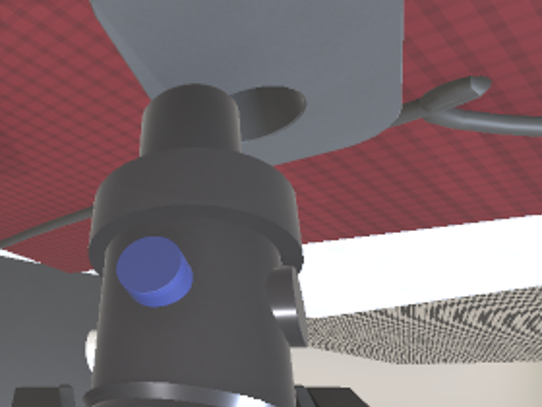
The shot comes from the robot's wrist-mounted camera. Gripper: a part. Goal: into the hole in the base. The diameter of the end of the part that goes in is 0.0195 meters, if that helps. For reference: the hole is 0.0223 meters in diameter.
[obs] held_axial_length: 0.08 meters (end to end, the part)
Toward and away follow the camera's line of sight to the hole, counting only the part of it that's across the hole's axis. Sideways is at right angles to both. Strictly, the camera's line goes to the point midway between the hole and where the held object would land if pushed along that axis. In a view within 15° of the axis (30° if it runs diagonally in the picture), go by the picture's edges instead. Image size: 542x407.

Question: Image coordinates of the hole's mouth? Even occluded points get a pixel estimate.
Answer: [249, 117]
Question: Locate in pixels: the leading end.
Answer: [188, 116]
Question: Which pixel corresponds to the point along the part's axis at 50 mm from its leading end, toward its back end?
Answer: [187, 328]
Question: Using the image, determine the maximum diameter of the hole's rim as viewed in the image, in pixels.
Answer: 109 px
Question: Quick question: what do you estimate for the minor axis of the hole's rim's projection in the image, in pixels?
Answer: 50 px
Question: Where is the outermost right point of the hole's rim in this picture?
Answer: [304, 104]
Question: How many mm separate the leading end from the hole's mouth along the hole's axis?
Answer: 6 mm
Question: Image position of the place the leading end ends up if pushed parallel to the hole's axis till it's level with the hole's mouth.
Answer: [185, 96]
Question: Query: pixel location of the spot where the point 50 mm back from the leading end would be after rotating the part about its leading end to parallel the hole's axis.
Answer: [227, 348]
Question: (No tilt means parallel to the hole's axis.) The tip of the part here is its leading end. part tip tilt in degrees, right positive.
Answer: 5.7
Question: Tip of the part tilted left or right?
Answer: Right
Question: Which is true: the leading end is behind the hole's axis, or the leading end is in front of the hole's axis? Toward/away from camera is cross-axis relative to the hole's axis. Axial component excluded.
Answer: In front
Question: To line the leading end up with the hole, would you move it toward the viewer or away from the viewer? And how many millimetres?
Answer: Away, 15 mm
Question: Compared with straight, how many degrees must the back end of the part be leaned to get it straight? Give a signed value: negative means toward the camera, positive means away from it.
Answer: +13.0°
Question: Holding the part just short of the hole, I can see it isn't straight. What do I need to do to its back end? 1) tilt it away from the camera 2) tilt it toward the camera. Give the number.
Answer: 1
